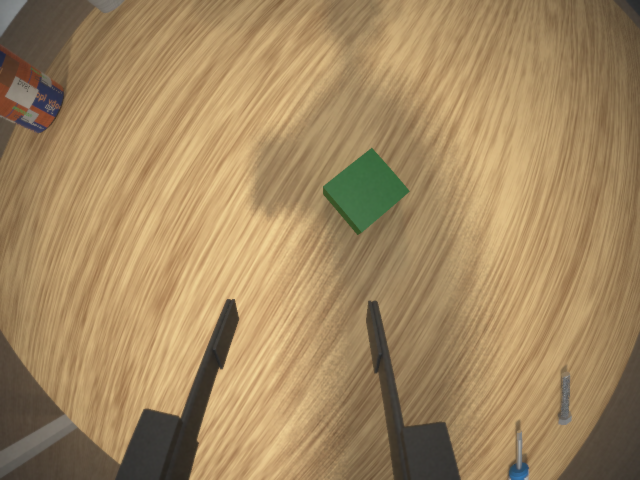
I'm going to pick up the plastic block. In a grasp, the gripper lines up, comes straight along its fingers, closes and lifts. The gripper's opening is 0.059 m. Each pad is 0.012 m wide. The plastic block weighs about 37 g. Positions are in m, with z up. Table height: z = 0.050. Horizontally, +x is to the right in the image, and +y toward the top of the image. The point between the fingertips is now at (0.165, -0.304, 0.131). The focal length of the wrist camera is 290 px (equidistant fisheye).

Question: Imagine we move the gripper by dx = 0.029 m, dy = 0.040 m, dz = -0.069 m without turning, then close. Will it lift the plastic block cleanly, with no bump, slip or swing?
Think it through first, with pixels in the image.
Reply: Open fingertips: (308, 232) and (393, 232)
Their height above the table: 0.011 m
Way in: clear.
The fingers overlap it by 0.012 m from their tips.
They meet a corner or a slope.
That's too steep for friction to hold.
Answer: No.

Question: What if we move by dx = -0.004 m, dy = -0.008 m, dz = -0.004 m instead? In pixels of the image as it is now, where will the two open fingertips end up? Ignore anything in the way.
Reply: (233, 324) and (357, 326)

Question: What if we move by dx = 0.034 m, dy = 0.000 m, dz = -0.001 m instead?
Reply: (310, 310) and (436, 307)
